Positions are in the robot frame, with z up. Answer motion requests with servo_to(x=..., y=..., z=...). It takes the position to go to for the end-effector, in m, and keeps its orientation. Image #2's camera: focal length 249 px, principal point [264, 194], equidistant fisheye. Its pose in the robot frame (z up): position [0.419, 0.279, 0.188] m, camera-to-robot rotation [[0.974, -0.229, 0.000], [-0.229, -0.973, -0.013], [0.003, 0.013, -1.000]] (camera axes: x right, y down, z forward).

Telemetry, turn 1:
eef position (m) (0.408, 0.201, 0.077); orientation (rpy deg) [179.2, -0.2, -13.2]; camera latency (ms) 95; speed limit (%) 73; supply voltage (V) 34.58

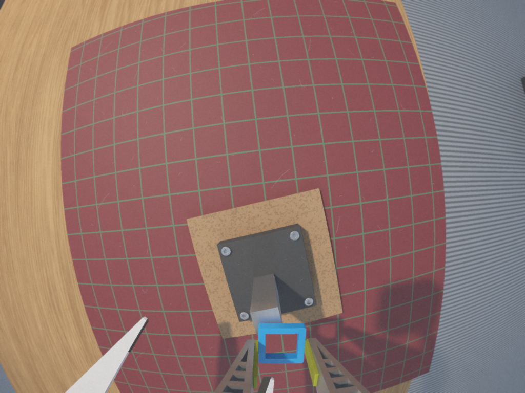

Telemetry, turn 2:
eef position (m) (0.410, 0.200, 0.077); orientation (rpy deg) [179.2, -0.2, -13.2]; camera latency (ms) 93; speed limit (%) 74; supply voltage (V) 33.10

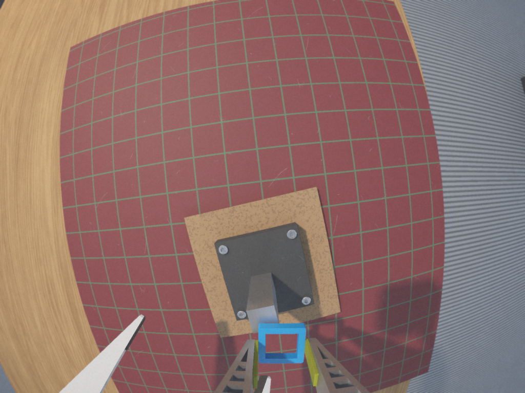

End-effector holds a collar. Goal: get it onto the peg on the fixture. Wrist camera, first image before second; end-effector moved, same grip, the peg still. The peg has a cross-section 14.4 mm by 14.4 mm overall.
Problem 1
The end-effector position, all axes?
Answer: (0.410, 0.200, 0.077)
